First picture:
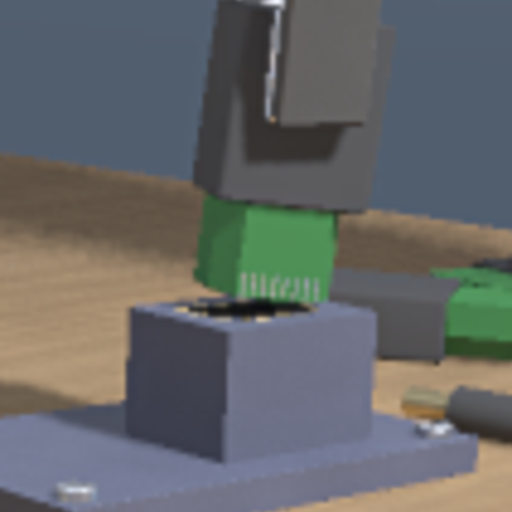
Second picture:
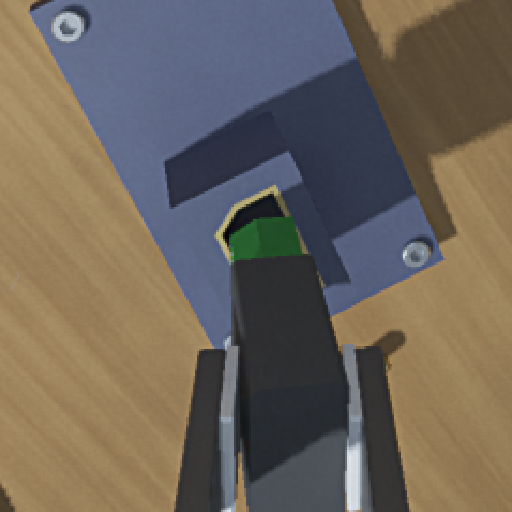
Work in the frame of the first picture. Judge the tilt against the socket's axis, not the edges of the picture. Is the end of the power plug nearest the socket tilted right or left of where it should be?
left

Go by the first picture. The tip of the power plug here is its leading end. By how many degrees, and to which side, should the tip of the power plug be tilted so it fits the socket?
6° to the right

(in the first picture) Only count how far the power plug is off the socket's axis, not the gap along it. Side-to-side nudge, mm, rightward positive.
-1.7 mm

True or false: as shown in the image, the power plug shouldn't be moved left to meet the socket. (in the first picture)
False

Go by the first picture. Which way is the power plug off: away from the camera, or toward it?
toward
